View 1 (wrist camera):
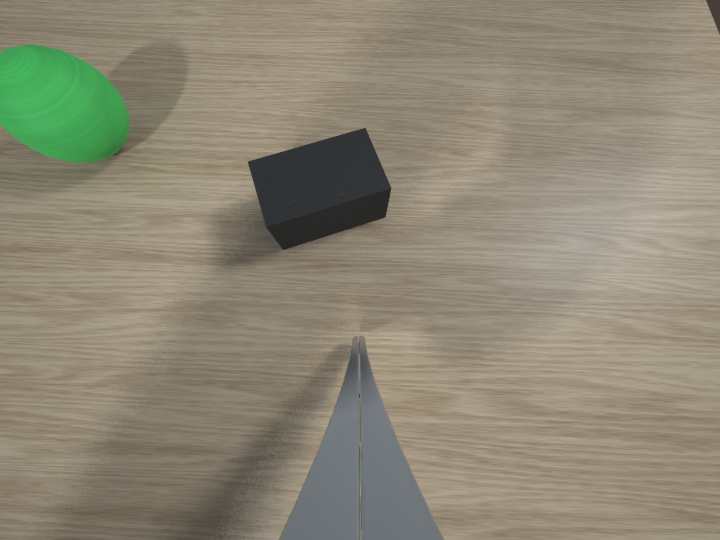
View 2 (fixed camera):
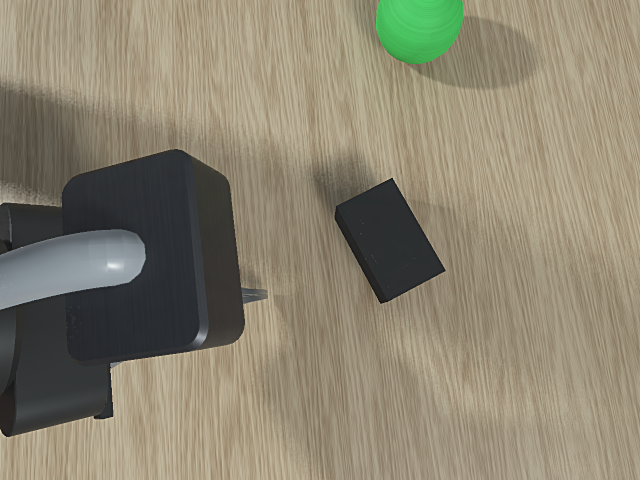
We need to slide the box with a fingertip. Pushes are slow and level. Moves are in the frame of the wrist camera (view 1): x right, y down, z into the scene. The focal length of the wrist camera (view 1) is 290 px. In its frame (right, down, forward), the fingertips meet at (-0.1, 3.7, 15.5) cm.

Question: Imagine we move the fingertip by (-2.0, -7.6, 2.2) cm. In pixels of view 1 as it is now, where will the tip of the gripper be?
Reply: (327, 206)

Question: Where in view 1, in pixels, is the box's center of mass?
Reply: (322, 191)

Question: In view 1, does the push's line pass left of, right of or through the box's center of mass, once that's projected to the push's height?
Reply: Through it

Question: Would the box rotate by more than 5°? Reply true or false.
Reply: false
